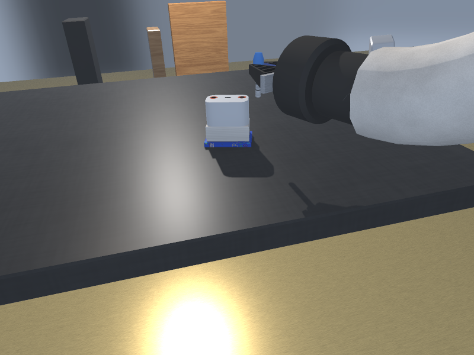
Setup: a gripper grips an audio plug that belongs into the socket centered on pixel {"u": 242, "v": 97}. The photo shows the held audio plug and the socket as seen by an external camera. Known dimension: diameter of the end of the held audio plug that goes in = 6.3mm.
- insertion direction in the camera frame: [0.03, 0.87, 0.49]
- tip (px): (258, 97)
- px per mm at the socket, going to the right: 0.8
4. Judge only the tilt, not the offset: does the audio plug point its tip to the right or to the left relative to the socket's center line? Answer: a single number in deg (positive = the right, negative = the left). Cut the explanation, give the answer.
-1
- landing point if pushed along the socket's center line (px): (258, 102)
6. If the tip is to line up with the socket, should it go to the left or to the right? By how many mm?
20.3 mm left
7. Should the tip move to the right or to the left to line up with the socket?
left
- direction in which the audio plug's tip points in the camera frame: [0.02, 0.87, 0.49]
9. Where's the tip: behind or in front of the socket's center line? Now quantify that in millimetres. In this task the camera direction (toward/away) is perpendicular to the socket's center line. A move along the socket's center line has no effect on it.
Hard to tell from this view: probably between 39.0 mm in front and 20.0 mm in front. A closer look or another angle would help.
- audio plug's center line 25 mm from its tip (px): (258, 76)
